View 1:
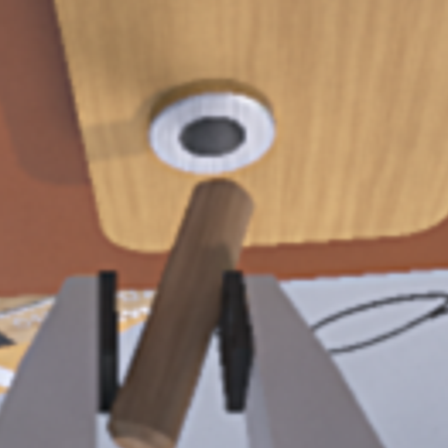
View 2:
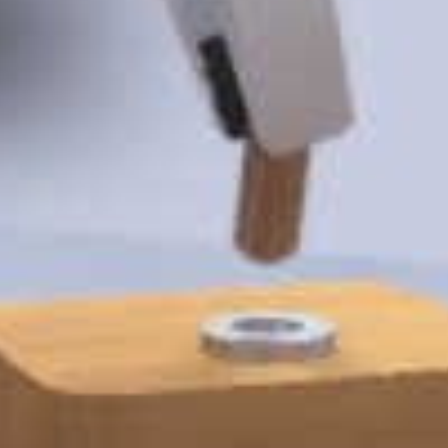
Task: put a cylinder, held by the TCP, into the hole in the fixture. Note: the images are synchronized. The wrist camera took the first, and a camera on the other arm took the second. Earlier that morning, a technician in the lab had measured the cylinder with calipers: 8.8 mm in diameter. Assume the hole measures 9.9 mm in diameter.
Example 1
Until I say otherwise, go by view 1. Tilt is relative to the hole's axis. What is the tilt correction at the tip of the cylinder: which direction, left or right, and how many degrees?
Left, 19°
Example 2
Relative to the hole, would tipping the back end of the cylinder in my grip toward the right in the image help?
Yes
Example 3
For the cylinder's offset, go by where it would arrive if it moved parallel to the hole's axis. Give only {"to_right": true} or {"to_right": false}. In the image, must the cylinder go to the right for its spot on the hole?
{"to_right": false}
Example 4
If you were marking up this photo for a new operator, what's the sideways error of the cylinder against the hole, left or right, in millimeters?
Right, 1.2 mm
